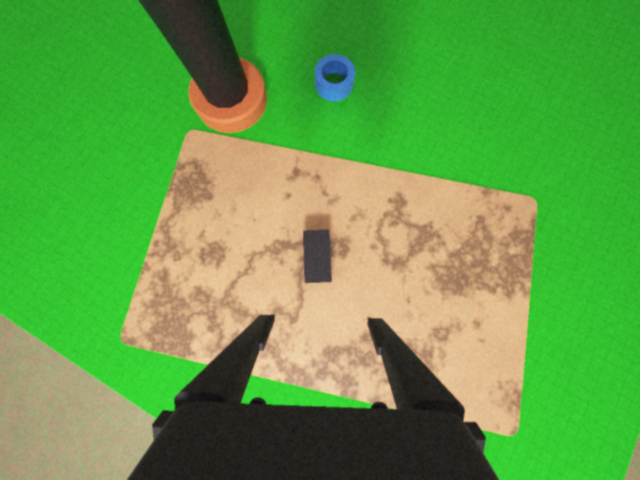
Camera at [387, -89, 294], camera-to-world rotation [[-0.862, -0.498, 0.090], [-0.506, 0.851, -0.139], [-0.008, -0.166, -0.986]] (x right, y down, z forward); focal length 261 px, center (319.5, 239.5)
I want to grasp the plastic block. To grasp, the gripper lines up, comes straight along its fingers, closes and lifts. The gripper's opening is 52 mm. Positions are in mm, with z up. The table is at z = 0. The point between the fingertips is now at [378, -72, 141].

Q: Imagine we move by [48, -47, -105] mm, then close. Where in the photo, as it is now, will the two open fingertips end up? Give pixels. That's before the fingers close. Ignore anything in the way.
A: [278, 237] and [329, 238]

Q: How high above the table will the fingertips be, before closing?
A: 37 mm

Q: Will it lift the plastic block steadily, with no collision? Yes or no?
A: No
